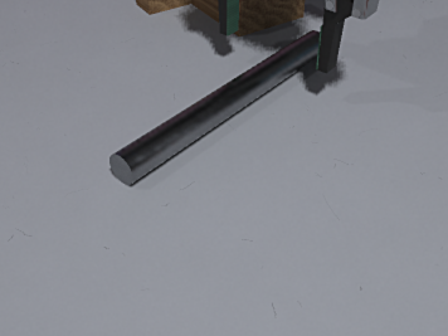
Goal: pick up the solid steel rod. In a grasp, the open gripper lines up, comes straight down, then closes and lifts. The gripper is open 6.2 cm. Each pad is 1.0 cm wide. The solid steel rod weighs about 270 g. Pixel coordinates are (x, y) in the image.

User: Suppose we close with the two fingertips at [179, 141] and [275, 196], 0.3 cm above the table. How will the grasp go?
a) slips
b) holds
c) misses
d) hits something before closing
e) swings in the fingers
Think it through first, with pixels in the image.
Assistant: Way in: a finger hits the solid steel rod at [184, 115].
Answer: d
